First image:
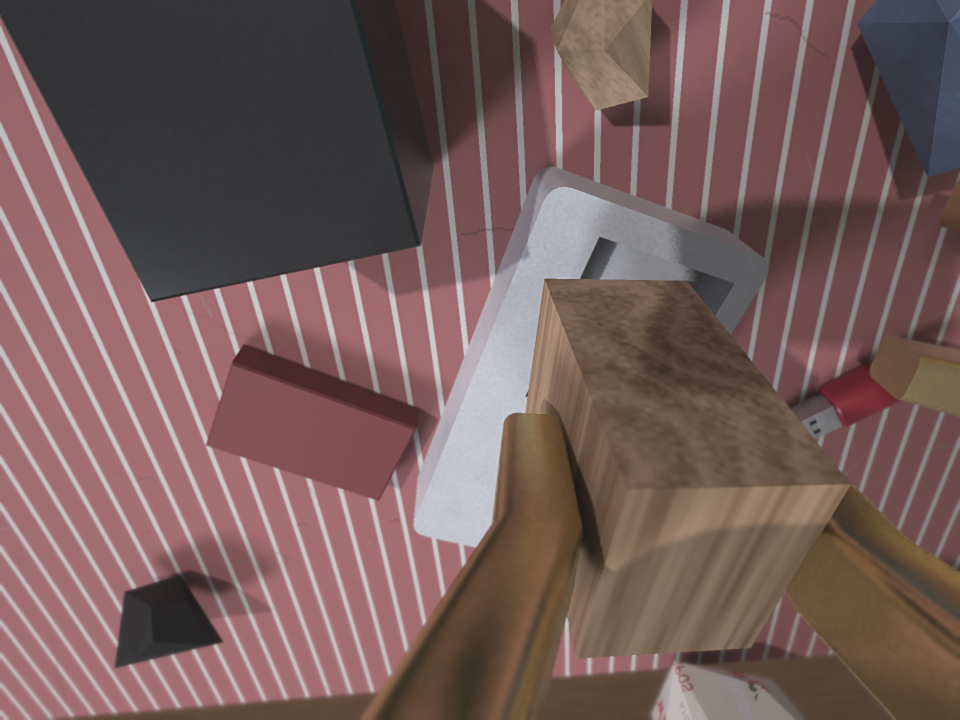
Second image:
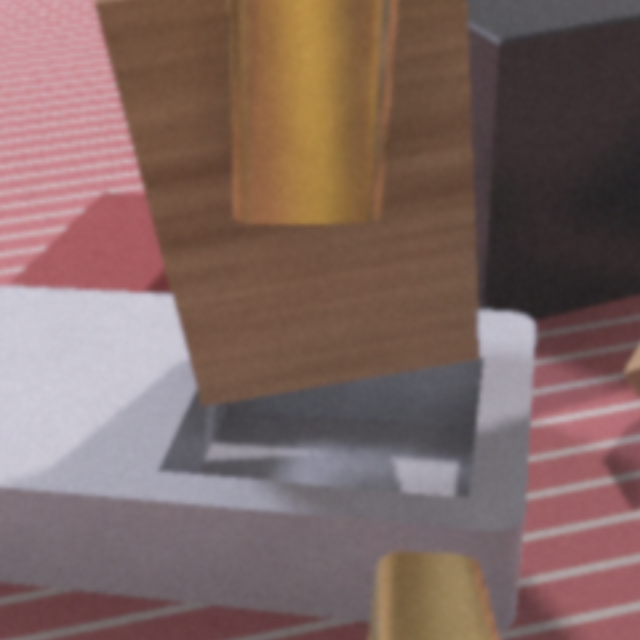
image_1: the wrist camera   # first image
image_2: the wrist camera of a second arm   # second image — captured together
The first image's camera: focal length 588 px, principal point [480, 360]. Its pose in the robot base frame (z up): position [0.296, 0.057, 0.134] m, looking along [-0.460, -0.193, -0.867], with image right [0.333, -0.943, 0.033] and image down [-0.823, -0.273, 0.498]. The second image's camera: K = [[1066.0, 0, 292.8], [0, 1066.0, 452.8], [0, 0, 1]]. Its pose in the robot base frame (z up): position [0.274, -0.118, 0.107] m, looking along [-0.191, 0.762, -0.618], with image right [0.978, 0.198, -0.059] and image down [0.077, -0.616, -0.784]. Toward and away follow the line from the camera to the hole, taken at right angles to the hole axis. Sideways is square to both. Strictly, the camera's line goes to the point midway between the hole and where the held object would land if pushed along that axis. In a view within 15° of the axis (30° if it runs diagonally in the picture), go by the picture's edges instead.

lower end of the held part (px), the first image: [598, 358]
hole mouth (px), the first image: [624, 342]
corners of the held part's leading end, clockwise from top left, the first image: [544, 278], [686, 280], [643, 424], [523, 426]
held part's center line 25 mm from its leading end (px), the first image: [635, 441]
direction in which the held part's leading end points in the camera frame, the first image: [-0.09, -0.58, 0.81]
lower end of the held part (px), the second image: [328, 321]
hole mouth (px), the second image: [330, 411]
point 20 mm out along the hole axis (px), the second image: [324, 286]
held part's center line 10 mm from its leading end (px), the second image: [319, 261]
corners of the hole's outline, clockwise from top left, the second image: [218, 342], [484, 358], [468, 497], [157, 471]
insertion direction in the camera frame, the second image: [0.06, 0.78, 0.62]
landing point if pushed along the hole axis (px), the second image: [330, 378]
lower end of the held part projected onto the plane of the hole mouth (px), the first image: [589, 337]

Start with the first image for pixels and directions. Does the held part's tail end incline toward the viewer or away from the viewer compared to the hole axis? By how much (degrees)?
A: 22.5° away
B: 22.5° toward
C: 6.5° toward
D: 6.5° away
D

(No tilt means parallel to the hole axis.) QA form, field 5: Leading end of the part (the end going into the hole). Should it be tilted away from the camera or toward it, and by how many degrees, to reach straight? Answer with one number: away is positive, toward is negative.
6.5°

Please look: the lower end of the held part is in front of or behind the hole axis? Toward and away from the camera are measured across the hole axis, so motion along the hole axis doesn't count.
in front

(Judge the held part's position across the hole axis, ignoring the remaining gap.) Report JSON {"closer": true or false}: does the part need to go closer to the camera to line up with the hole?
{"closer": false}

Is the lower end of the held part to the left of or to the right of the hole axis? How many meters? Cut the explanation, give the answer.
0.006 m left

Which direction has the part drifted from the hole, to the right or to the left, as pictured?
It has drifted to the left.

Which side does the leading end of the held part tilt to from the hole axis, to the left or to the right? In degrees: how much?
0.5° left

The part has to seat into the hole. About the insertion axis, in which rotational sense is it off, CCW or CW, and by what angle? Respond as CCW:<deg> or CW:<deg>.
CCW:16.1

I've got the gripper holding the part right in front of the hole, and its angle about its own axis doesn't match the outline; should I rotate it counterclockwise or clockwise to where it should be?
Rotate it 16.1° clockwise.

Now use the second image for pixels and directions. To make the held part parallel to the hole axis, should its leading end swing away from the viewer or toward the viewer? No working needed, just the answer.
toward

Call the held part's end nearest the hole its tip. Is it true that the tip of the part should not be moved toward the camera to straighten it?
No
